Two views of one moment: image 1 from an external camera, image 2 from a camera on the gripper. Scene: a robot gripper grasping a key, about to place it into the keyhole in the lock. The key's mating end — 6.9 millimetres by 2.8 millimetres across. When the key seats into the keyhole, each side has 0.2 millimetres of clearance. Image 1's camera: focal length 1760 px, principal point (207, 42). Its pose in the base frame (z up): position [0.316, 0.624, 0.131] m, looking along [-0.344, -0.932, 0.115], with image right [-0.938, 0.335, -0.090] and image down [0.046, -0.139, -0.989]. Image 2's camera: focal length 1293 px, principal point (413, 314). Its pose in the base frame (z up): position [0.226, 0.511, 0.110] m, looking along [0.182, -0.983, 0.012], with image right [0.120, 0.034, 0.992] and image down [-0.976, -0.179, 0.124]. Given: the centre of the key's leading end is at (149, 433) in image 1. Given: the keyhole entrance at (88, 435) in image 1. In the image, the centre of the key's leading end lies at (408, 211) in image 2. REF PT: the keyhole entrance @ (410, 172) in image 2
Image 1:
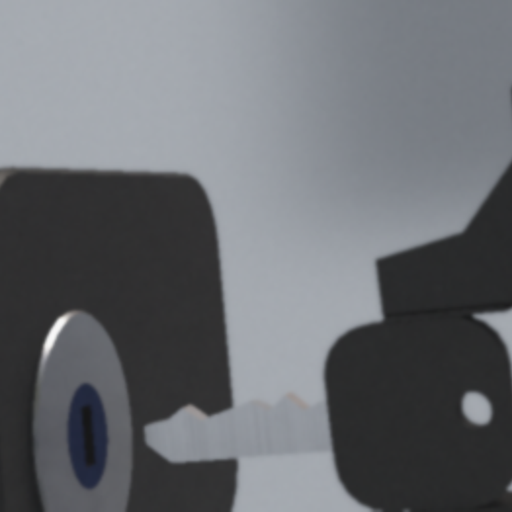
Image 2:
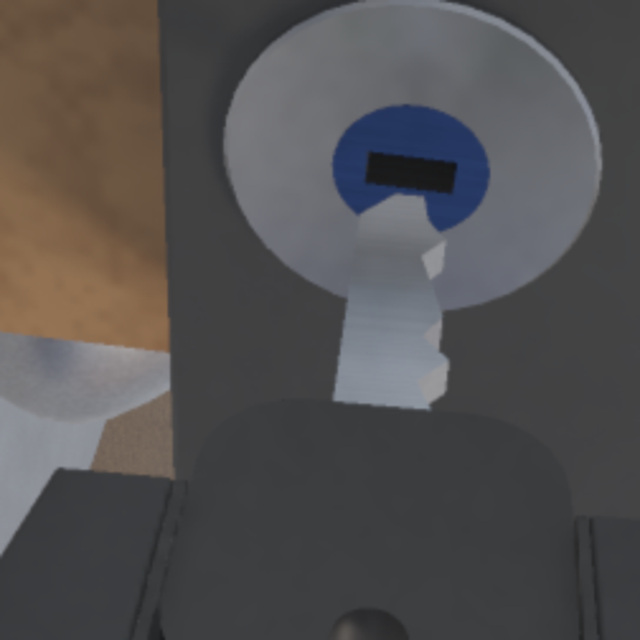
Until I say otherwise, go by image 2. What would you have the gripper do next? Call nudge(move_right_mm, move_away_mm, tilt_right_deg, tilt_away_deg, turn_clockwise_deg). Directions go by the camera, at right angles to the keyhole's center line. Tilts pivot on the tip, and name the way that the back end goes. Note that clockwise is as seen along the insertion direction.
nudge(-0.2, 3.1, -1, 2, 1)
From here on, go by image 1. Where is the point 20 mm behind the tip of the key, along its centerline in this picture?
(307, 421)
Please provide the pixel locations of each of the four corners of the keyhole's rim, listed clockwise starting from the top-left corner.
(80, 407), (90, 404), (95, 464), (85, 467)
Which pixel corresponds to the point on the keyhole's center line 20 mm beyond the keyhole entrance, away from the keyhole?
(242, 426)
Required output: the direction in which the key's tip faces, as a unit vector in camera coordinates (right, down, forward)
[-0.93, 0.14, 0.34]
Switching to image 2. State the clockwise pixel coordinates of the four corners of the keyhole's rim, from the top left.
(367, 150), (457, 162), (453, 194), (364, 182)
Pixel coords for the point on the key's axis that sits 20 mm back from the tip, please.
(391, 393)
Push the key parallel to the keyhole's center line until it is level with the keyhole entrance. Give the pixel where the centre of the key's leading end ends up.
(417, 141)
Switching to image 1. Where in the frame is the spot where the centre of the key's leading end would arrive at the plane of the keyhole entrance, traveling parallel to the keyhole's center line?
(78, 437)
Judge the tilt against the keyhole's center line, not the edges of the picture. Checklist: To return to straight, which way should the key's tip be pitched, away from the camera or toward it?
The tip should be pitched 2° toward the camera.
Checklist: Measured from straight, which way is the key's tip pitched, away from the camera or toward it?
The tip is pitched 2° away from the camera.
